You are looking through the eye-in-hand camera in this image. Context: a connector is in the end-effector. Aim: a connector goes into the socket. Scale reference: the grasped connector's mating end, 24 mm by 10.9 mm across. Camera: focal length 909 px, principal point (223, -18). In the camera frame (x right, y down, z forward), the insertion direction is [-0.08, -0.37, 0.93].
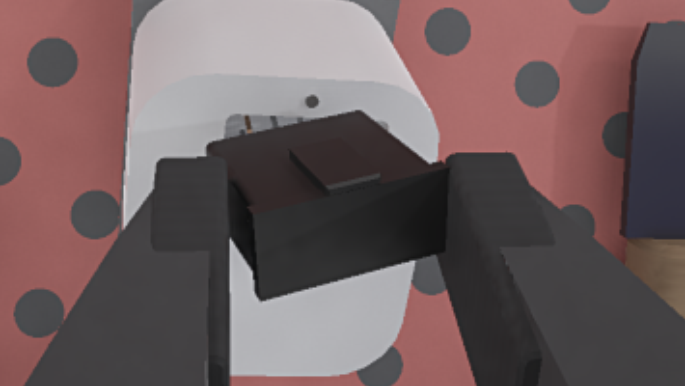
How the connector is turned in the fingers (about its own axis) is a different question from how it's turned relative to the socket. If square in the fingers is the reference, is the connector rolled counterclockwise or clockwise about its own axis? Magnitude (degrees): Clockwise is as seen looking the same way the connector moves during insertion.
4° counterclockwise
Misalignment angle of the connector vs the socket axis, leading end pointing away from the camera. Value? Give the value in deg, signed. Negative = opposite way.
4
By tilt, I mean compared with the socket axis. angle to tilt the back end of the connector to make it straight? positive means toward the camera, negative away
-4°
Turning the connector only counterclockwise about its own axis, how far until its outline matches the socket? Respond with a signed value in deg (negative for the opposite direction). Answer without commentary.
-9
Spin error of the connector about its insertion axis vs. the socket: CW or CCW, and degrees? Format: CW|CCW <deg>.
CCW 9
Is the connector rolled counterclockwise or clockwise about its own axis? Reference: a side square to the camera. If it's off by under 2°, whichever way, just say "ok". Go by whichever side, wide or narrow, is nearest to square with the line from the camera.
clockwise
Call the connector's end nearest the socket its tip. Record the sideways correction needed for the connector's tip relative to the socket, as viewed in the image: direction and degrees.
Right, 15°
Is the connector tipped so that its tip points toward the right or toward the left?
Its tip points toward the left.
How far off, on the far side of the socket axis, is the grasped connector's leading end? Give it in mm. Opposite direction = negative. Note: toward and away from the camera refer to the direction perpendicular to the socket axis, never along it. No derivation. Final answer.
-4
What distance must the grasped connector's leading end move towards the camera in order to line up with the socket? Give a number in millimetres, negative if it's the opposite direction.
-4
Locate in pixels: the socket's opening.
(304, 151)
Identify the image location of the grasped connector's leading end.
(288, 160)
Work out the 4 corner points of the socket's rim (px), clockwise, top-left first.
(226, 113), (390, 121), (378, 187), (219, 181)
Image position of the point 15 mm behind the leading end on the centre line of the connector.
(333, 207)
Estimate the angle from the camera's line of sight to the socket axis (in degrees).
34
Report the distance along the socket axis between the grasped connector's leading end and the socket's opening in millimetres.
7 mm
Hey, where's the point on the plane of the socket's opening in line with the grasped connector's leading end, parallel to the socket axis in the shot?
(281, 132)
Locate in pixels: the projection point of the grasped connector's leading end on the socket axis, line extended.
(312, 179)
